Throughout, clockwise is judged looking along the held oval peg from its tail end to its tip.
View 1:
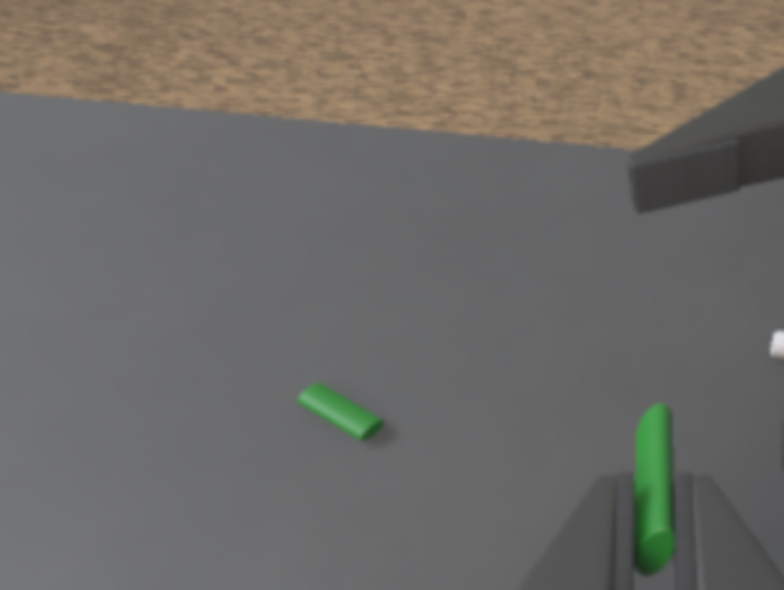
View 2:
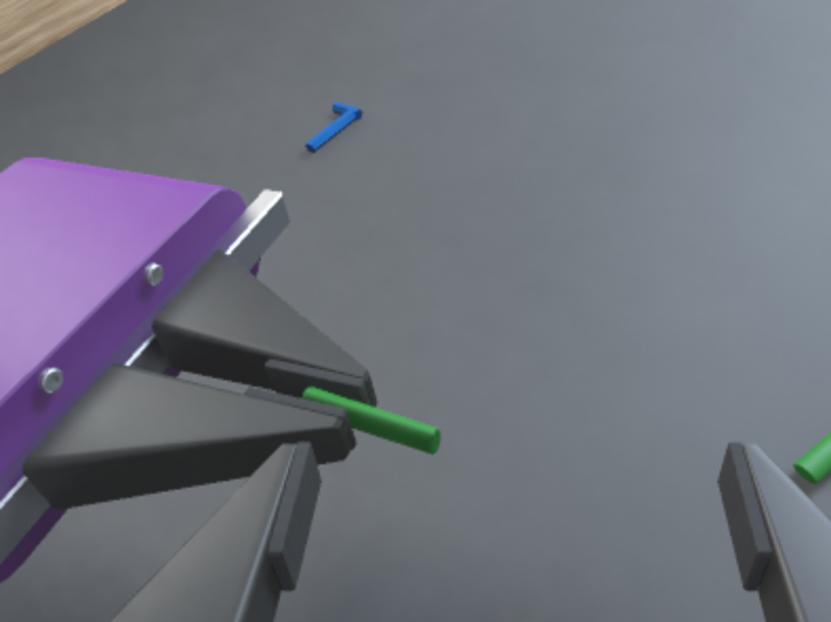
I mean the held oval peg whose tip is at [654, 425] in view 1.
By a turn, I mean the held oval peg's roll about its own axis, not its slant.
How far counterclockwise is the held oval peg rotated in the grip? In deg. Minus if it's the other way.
-19.1

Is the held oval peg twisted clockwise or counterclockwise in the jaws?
Clockwise

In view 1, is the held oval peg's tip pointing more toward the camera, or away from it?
Away
